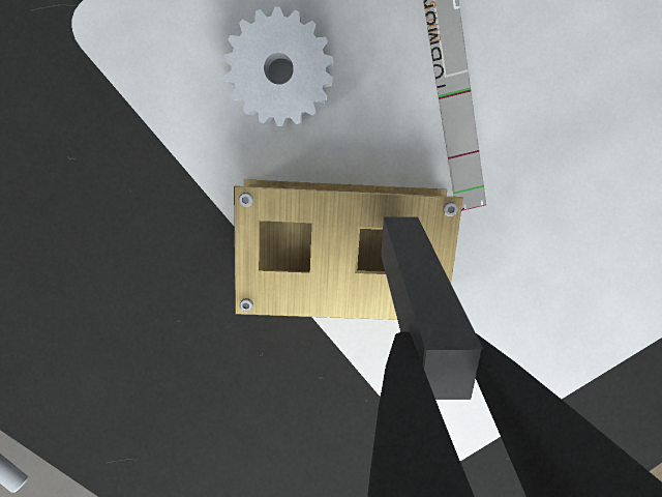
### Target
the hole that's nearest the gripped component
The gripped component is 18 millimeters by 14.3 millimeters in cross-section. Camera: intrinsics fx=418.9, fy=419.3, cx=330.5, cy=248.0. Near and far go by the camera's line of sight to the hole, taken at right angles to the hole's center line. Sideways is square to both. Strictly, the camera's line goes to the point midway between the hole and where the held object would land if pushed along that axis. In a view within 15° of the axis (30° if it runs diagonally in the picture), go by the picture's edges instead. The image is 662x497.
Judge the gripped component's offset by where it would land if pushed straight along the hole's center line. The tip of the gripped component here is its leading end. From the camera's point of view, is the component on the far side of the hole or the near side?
The near side
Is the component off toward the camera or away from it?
toward
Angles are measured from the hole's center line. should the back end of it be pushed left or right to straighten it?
right
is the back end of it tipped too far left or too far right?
left
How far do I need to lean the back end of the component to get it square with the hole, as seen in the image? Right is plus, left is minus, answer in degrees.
6°
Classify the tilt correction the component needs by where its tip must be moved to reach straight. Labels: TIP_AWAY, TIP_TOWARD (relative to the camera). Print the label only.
TIP_AWAY
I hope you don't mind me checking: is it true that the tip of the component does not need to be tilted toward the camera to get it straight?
Yes
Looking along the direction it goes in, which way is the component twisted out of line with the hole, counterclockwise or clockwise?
It's twisted 3° counterclockwise out of line.
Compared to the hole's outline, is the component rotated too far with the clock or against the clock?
against
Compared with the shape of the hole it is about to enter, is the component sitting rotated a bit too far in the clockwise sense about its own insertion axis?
No
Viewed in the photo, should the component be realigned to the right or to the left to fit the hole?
Left
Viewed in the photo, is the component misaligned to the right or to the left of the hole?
Right
